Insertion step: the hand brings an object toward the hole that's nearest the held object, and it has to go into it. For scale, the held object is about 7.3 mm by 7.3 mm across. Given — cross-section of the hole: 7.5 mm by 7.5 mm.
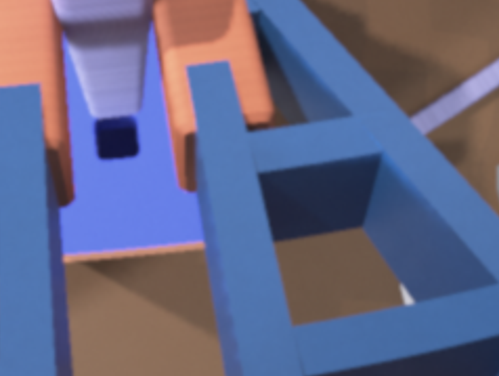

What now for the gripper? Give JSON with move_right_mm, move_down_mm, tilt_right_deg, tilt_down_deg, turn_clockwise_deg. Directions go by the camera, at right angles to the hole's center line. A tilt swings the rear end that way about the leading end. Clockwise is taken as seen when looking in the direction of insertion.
{"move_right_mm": -0.2, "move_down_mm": 3.6, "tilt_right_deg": 0, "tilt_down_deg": 0, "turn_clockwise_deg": 1}

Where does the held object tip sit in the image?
(114, 89)

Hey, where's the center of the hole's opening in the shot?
(116, 137)

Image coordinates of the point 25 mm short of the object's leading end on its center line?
(111, 58)

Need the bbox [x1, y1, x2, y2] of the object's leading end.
[85, 60, 144, 119]

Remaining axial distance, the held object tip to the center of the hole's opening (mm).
Unclear when looking along the axis: roughly 27 to 44 mm. A side view would help.

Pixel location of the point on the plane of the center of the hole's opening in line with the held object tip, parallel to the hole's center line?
(117, 116)

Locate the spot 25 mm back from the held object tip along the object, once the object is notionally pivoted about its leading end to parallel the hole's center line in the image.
(111, 58)

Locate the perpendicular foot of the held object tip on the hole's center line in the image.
(113, 115)
